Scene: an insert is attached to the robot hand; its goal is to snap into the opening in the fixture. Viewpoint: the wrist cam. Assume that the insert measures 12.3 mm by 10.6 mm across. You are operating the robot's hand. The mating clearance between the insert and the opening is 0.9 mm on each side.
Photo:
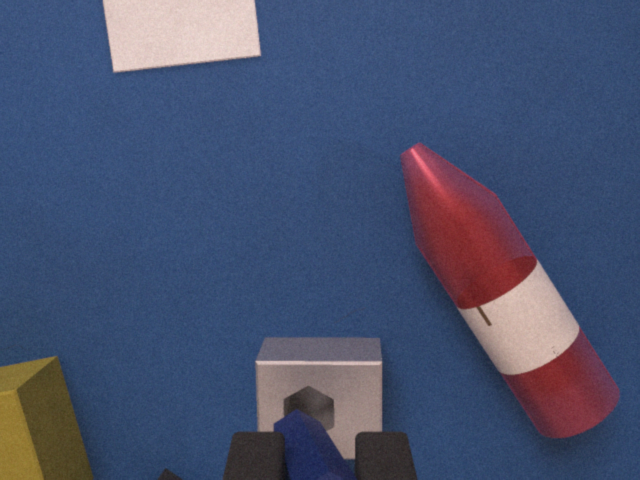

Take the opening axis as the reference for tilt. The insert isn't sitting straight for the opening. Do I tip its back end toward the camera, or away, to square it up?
Away
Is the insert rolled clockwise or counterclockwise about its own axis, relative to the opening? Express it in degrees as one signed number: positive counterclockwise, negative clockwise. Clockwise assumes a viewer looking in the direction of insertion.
-1
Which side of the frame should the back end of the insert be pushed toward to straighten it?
Left
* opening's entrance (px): [308, 413]
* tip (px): [297, 436]
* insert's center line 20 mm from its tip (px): [307, 459]
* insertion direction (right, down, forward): [0.05, -0.18, 0.98]
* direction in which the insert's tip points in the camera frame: [-0.13, 0.05, 0.99]
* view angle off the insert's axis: 14 degrees
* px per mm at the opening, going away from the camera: 3.8
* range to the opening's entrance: 17.4 cm
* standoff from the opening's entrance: 13.0 mm
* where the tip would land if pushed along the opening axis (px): [301, 412]
